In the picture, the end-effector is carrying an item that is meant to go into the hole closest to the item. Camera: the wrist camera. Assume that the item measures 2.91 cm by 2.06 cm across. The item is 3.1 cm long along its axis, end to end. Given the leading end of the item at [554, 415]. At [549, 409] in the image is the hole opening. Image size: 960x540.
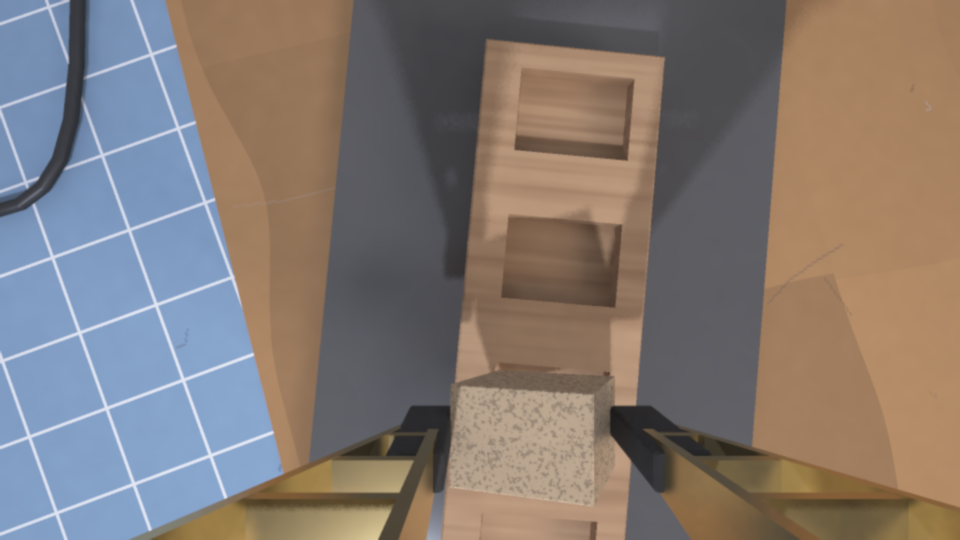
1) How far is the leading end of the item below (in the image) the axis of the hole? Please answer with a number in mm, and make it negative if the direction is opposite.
-2.1
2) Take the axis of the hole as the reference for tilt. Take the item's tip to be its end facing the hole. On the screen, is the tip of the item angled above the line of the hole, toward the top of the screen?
No
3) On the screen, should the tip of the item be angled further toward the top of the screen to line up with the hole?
Yes
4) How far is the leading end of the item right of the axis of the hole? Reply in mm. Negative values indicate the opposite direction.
-1.0
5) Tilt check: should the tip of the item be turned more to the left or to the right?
left
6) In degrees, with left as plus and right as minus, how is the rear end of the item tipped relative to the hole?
+22.0°
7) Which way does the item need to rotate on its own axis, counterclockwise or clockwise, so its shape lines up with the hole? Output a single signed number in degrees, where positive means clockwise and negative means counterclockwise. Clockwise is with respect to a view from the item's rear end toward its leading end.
4.9
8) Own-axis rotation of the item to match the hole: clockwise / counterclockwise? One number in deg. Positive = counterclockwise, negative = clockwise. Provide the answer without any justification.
-4.9
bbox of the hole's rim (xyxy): [487, 362, 610, 456]
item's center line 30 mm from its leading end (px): [519, 441]
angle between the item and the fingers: 21.1 degrees
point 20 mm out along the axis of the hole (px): [561, 428]
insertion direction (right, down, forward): [-0.02, 0.02, 1.00]
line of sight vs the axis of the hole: 14.9 degrees
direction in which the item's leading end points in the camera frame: [0.35, 0.07, 0.93]
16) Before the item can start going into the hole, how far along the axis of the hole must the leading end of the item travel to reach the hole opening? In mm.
Can't tell exactly when looking along the axis: about 13 to 30 mm. A side view would settle it.
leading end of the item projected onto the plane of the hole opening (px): [545, 401]
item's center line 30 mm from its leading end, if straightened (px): [578, 452]
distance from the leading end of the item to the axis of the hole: 2.4 mm
